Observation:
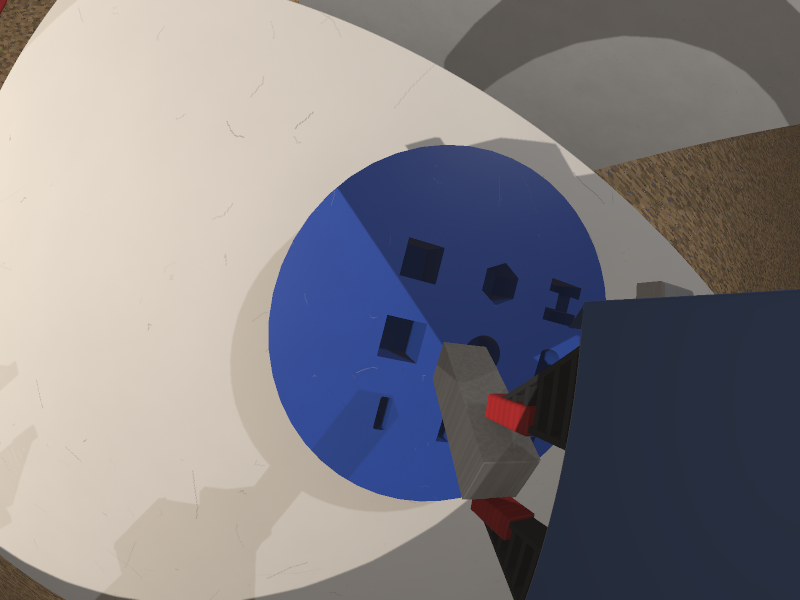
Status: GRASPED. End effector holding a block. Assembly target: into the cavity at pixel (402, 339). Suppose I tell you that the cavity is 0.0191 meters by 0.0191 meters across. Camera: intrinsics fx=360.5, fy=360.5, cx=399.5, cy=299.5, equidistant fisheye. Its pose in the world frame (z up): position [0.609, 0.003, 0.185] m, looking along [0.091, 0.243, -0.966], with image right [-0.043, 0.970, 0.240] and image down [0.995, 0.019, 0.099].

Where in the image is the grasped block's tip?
(458, 362)

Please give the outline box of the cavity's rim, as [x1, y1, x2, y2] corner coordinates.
[376, 314, 427, 363]

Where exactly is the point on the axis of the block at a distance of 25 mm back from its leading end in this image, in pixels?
(474, 406)

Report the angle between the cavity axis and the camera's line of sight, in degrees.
19

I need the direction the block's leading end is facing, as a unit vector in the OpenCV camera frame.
[-0.08, -0.44, 0.90]

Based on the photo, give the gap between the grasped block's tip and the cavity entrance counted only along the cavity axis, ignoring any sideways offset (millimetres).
31.3

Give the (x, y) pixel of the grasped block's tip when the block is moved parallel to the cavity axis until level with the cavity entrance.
(432, 344)

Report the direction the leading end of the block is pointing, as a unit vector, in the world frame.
[-0.35, 0.13, -0.93]

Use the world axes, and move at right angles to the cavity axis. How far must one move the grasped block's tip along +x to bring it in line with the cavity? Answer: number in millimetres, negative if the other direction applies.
-2.5

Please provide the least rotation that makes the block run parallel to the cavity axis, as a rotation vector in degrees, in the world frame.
[-8, -20, 0]

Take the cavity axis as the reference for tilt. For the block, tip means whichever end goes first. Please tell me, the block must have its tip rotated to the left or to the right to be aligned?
To the left.

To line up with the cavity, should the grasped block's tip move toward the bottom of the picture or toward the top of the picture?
Up

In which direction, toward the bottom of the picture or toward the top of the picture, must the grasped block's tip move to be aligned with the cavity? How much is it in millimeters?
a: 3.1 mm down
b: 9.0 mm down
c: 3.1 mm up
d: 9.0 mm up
c

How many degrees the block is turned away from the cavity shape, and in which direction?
7° counterclockwise

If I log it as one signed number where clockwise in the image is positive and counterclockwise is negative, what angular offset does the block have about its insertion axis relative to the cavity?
-7°

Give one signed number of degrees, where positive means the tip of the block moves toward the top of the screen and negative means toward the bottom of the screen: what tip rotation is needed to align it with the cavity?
-20

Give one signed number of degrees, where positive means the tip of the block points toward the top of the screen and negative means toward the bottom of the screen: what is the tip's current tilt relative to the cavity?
20

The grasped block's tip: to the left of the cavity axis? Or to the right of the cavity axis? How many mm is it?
14.3 mm right

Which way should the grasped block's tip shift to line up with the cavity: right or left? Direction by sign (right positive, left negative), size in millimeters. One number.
-14.3

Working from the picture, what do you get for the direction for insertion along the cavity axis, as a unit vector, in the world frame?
[0.00, 0.00, -1.00]

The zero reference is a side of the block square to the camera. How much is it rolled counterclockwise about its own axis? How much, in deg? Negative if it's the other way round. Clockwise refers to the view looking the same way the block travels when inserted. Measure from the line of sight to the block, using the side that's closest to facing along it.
-32
